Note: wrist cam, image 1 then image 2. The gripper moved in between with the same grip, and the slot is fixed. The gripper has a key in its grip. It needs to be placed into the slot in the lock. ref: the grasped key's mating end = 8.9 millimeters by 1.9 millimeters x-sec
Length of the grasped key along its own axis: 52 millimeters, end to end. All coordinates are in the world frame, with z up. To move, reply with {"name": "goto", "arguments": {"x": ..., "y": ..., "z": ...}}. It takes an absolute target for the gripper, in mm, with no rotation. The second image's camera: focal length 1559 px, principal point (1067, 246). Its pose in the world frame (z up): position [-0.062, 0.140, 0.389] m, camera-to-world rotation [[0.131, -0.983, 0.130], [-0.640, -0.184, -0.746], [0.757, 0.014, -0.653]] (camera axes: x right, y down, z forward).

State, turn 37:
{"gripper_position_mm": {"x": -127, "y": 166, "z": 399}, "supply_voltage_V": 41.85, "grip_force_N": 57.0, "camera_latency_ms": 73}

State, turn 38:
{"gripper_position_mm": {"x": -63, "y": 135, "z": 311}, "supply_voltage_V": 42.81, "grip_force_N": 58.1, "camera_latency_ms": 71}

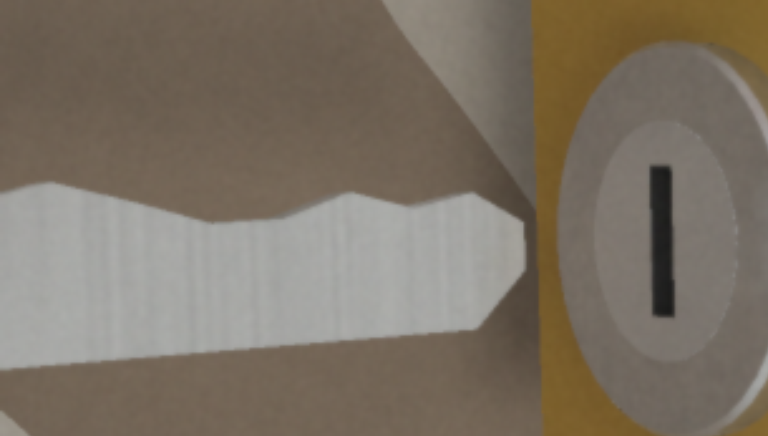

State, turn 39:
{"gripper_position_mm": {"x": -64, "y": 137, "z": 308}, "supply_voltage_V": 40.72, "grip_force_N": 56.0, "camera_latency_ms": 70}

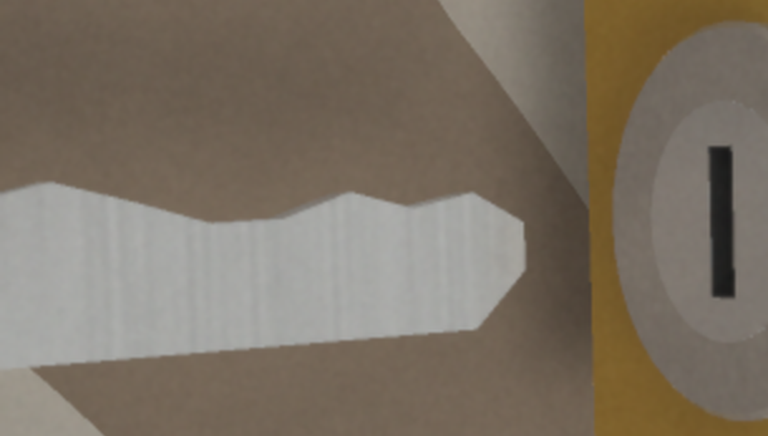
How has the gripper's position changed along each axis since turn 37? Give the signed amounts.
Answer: {"x": 63, "y": -29, "z": -91}
